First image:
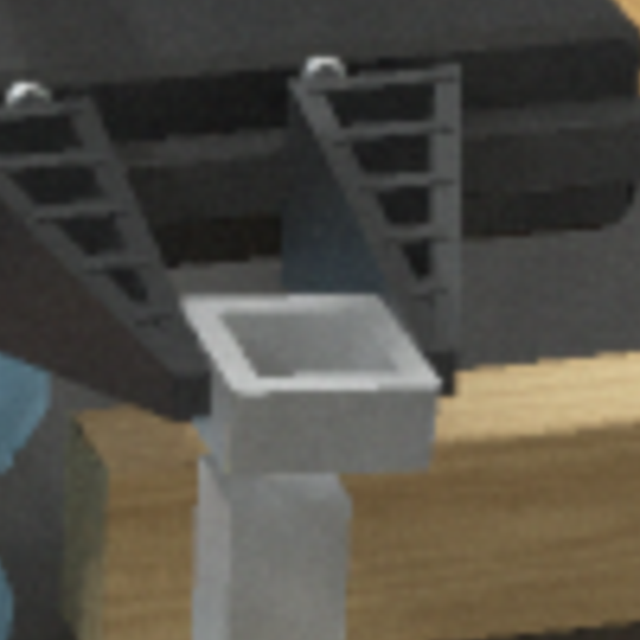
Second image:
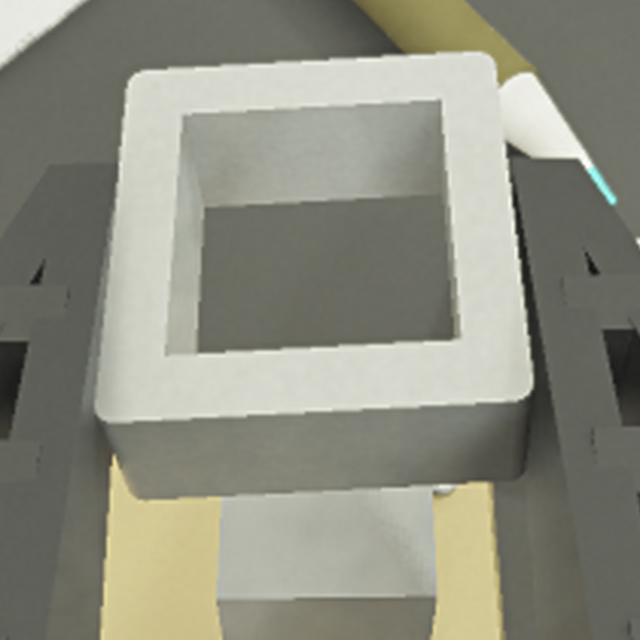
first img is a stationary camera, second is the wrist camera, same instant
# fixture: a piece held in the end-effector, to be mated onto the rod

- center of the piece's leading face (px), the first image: (297, 427)
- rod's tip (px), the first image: (274, 476)
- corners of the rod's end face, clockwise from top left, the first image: (198, 454), (315, 443), (351, 500), (231, 510)
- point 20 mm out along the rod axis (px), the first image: (281, 310)
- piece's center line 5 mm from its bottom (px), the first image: (302, 384)
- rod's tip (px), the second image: (327, 487)
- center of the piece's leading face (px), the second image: (324, 309)
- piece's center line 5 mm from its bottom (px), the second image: (318, 266)
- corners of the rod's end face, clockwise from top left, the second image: (226, 388), (426, 386), (437, 596), (216, 599)
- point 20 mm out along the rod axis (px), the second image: (327, 326)
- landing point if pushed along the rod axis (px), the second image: (325, 383)
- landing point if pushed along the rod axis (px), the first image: (293, 506)

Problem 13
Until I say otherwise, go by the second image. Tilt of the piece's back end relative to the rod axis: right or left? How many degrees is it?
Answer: left, 4 degrees

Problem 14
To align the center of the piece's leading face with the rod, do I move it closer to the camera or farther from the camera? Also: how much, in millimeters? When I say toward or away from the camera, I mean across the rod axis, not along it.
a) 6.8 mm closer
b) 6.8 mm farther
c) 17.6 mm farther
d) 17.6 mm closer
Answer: a

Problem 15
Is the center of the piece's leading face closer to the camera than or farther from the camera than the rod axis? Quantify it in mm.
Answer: farther, 6.8 mm

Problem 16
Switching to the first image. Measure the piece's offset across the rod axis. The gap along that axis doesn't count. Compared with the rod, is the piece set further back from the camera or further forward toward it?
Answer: Further forward

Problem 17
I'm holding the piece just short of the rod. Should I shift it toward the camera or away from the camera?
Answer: I should shift it away from the camera.
